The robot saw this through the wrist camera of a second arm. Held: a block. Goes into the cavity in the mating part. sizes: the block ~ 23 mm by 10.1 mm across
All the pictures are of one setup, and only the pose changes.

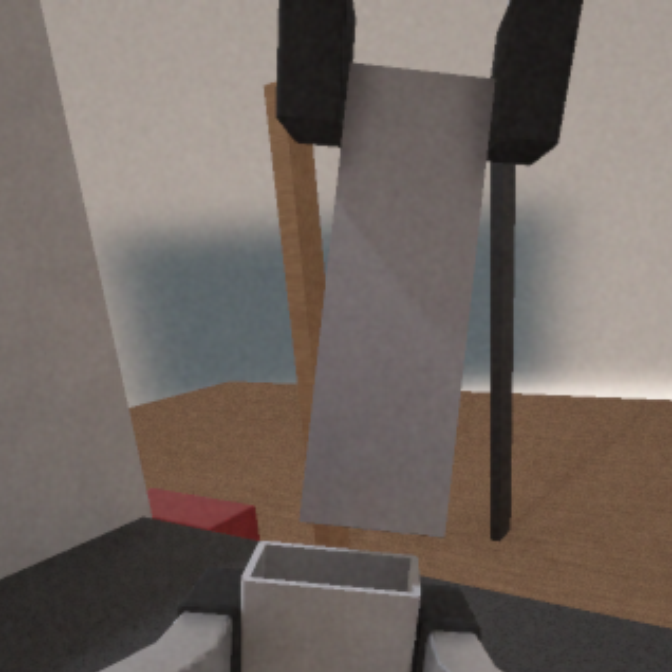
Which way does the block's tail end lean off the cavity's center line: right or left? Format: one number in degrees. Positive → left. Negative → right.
-1

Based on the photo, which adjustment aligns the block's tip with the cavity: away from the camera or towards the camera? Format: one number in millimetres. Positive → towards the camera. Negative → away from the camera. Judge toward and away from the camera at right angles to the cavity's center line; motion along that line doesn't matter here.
2

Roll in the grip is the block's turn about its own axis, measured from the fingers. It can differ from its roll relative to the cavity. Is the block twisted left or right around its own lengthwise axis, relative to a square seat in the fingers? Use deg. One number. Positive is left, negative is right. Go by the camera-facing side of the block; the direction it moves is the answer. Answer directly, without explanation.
0

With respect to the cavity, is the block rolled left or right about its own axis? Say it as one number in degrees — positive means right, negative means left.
0
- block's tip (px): (371, 529)

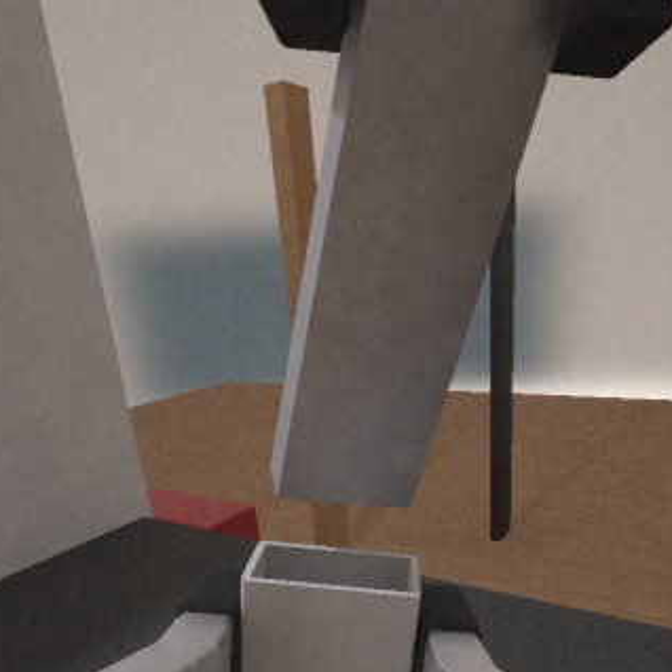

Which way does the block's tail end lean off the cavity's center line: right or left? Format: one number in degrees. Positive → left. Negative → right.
-8

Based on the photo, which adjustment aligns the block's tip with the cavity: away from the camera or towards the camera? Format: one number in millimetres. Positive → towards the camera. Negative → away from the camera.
8

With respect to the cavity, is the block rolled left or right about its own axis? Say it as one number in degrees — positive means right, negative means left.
17
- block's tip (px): (340, 488)

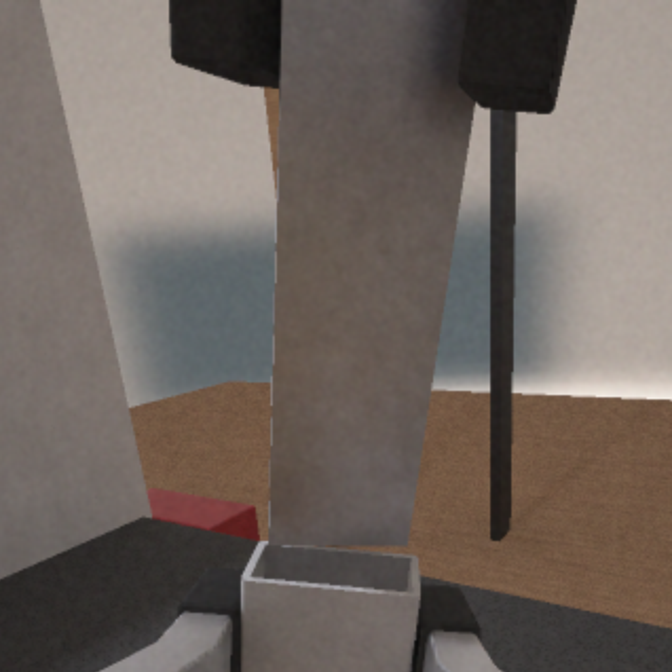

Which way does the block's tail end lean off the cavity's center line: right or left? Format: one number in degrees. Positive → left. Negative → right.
-1

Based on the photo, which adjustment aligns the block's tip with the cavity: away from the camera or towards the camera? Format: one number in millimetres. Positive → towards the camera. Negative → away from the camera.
6

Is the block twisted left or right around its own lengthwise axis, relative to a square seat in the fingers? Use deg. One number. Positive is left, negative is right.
-24

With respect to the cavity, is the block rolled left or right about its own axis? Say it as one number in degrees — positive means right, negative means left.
11
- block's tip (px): (336, 530)

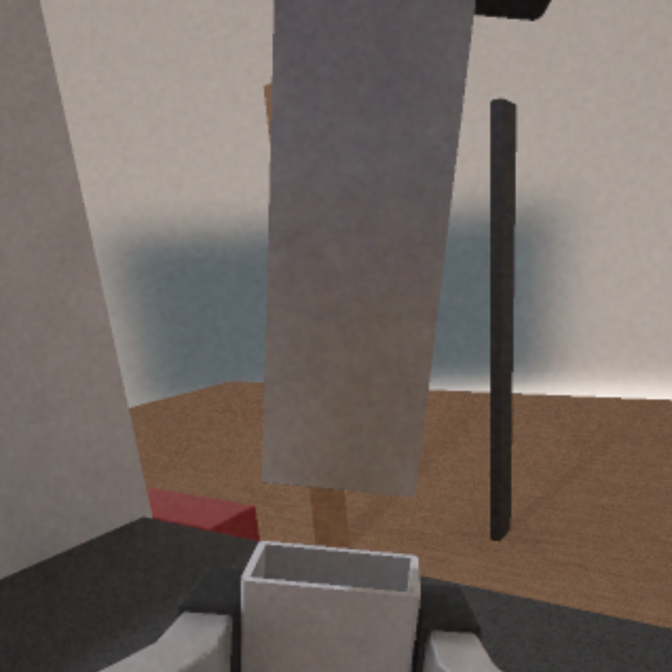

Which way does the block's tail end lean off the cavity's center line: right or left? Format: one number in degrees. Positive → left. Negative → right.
0

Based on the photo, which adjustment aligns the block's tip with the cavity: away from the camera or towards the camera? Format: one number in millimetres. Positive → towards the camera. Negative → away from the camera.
0

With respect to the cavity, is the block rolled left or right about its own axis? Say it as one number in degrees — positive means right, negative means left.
0
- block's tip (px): (341, 479)

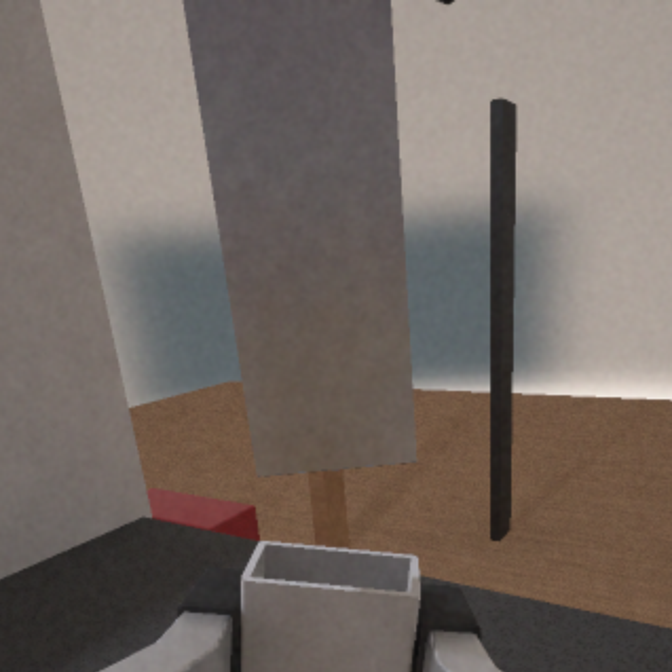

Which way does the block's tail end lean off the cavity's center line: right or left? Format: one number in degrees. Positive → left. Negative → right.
10

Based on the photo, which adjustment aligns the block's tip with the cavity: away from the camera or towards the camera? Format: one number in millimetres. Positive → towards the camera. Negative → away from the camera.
-2

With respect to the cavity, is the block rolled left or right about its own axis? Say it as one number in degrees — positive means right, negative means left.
5
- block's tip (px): (337, 460)

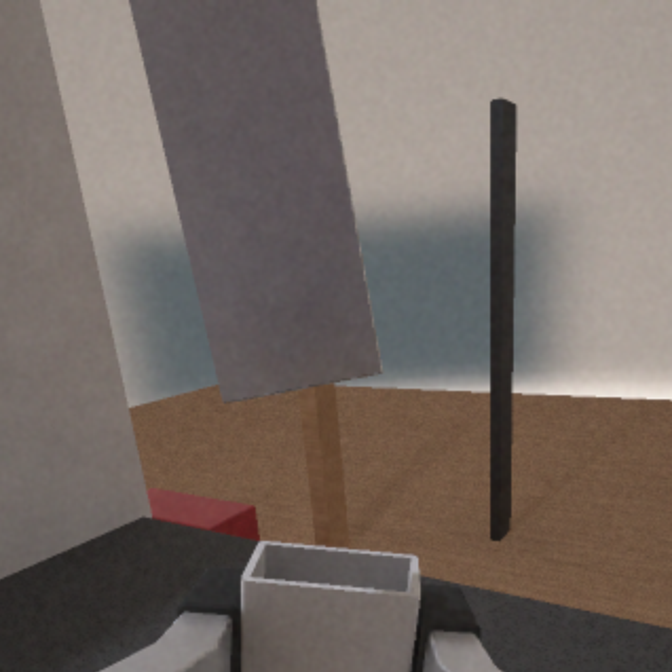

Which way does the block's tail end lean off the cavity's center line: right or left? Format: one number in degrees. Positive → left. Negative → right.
15

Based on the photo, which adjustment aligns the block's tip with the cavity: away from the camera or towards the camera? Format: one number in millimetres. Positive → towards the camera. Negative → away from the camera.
1

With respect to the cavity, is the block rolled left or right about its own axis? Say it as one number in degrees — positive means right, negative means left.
0
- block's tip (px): (306, 387)
